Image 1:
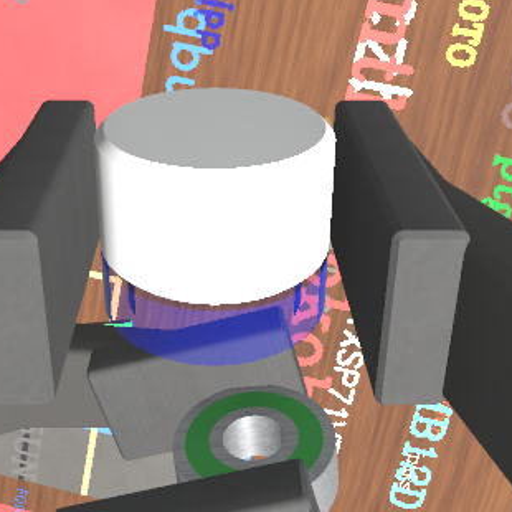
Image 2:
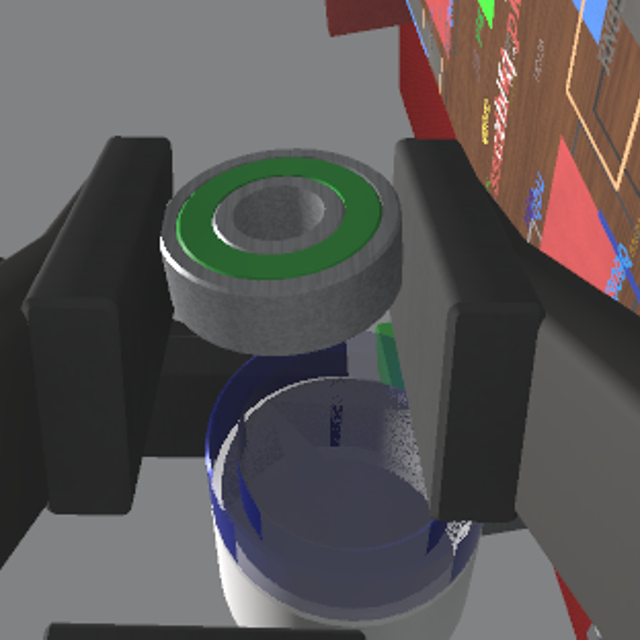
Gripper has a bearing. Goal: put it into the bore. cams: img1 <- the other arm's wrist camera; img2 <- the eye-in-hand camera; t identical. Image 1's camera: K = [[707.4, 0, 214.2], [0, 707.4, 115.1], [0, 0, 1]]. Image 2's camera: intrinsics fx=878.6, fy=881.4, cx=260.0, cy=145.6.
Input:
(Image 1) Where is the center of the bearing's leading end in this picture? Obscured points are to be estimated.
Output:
(253, 437)
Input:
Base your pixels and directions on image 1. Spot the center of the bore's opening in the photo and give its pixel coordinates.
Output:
(214, 293)
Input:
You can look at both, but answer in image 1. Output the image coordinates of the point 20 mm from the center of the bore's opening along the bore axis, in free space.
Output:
(214, 414)
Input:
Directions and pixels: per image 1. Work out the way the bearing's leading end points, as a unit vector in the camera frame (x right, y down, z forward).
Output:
[-0.10, -0.96, -0.27]
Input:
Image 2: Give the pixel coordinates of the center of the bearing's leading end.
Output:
(285, 270)
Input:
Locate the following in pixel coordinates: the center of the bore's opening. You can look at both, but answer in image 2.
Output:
(347, 437)
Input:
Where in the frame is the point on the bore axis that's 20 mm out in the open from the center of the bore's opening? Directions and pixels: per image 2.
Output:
(353, 298)
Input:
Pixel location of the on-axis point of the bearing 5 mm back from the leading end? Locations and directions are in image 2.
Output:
(280, 227)
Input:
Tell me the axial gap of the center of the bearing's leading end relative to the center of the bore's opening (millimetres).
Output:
18.3 mm
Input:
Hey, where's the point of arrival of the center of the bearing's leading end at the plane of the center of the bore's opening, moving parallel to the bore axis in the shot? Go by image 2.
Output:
(288, 394)
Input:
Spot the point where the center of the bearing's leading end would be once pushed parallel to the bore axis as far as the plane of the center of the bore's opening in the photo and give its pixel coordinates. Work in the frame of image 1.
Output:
(256, 321)
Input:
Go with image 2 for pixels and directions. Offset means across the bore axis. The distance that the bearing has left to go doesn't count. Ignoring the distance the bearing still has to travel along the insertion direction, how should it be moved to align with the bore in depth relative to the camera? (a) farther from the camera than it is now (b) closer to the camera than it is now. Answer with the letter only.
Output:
b
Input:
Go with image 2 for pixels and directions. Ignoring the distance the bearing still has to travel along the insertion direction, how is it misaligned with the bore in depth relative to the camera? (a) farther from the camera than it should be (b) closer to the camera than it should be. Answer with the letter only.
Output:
a
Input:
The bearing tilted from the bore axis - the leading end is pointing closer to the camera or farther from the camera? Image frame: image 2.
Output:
Closer
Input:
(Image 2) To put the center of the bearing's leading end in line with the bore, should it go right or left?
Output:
Right
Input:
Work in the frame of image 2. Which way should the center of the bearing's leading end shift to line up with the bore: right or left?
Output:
Right
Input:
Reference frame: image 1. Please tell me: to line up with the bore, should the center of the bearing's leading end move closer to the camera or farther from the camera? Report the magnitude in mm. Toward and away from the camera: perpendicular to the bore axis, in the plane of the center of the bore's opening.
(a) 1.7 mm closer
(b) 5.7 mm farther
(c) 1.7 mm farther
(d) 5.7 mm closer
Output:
b
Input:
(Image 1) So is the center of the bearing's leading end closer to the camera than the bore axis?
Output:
Yes
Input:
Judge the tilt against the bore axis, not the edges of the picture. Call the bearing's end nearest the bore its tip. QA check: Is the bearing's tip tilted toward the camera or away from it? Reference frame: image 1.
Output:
The tip is tilted 4.3° away from the camera.
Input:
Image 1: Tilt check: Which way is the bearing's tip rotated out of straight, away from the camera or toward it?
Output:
The tip is rotated 4.3° away from the camera.
